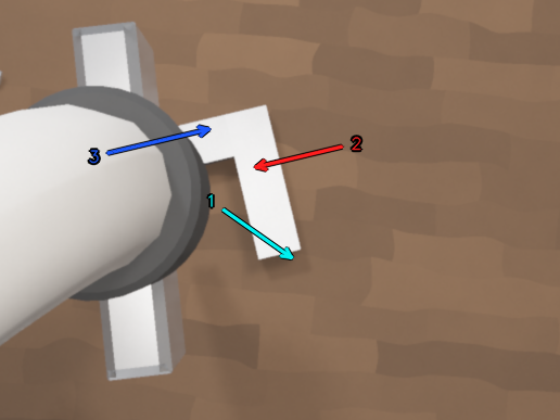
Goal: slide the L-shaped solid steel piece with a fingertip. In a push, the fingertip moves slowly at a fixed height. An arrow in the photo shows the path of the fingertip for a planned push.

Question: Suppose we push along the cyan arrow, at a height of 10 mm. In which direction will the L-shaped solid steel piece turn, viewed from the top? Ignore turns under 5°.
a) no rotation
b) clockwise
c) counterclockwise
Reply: c

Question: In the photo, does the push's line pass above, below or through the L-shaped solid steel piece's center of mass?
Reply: Below it

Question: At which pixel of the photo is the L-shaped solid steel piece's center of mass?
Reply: [246, 171]

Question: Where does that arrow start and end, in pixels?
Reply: From [223, 210] to [291, 257]
